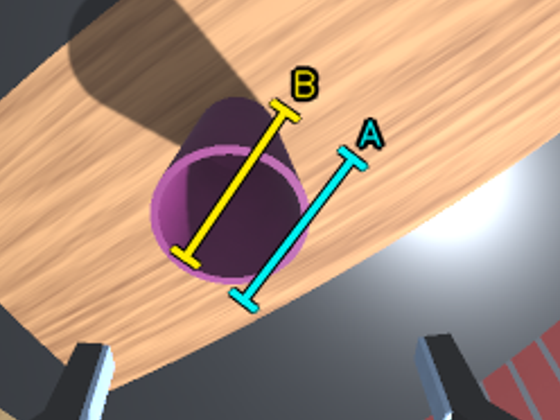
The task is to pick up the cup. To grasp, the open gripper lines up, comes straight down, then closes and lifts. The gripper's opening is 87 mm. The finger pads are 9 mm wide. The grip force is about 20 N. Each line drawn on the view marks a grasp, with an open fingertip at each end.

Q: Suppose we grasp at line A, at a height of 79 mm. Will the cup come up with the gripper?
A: No.
